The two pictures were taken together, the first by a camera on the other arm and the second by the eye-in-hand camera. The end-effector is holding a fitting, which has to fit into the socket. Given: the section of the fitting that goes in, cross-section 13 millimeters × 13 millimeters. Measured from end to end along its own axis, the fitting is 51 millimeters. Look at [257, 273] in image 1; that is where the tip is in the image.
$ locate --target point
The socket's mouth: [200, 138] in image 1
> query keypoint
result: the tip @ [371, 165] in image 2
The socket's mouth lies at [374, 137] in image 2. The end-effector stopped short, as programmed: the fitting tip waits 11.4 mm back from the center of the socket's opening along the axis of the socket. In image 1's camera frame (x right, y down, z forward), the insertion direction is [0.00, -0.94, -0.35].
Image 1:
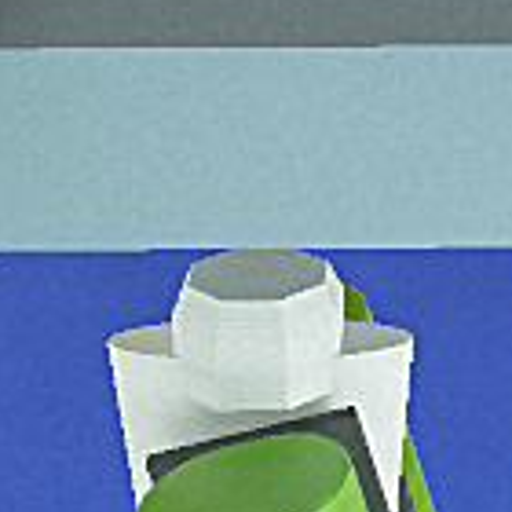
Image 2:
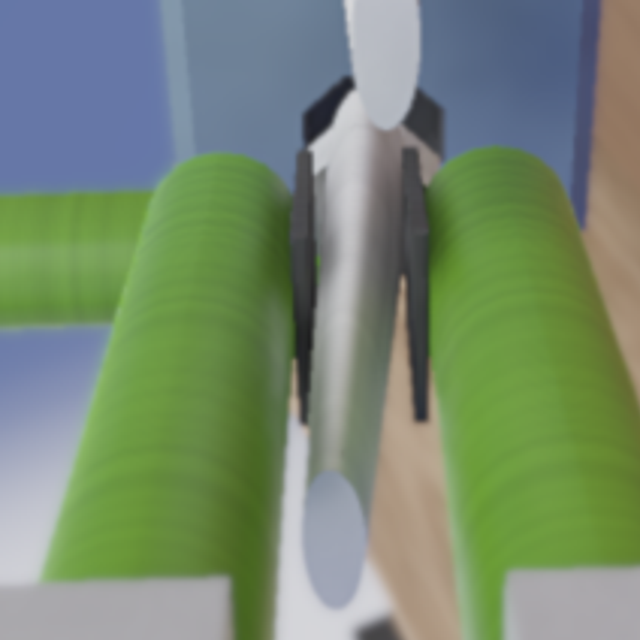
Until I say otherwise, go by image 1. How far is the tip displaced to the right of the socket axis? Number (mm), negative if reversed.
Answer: 4
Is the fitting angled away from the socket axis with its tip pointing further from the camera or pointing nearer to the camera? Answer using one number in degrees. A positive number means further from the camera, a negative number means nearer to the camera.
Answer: 5
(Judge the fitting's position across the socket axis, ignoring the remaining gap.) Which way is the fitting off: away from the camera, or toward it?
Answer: toward
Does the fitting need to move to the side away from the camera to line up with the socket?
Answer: Yes
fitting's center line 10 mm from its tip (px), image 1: [262, 388]
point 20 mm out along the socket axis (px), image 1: [213, 365]
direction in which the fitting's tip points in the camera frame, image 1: [-0.01, -0.96, -0.27]
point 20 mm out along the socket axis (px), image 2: [380, 251]
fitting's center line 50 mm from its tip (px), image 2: [333, 536]
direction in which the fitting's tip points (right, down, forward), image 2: [0.06, -0.59, 0.81]
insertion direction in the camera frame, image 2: [-0.03, -0.59, 0.81]
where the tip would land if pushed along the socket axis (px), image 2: [368, 103]
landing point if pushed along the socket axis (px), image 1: [251, 141]
